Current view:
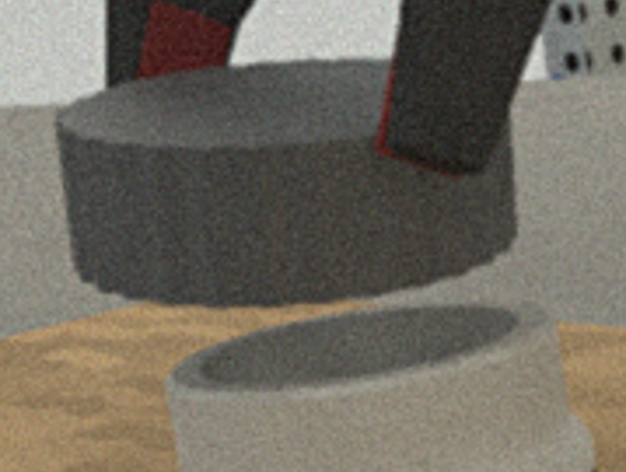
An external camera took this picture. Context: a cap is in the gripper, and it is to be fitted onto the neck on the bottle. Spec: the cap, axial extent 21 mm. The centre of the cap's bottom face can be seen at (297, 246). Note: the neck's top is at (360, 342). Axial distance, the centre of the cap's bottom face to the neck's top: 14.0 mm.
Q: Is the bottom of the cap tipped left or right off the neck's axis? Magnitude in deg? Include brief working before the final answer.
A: Bottom at (297, 246)
20 mm back along its center line: (284, 103)
If it were straight, that would be at (273, 102)
The difference has a component of 11.1 px right
At about 7.38 px/mm, that's 11.1 / 7.38 = 1.5 mm
Its upper end leans asin(1.5 / 20) = 4° that way, so its bottom points left
So: 4° left
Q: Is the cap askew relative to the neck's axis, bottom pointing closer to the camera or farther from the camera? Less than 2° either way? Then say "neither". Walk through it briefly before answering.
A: If it were straight, the cap would be seen about 82° from end-on
It's seen about 76° from end-on
Its upper end leans 82 - 76 = 6° closer to the camera, so its bottom points farther from the camera
So: farther
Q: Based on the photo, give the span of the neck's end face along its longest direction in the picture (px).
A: 379
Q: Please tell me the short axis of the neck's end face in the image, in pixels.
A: 72
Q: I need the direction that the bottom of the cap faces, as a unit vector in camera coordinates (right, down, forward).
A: [0.05, 0.93, 0.36]
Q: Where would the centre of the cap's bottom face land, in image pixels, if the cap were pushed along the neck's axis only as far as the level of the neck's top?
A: (314, 345)
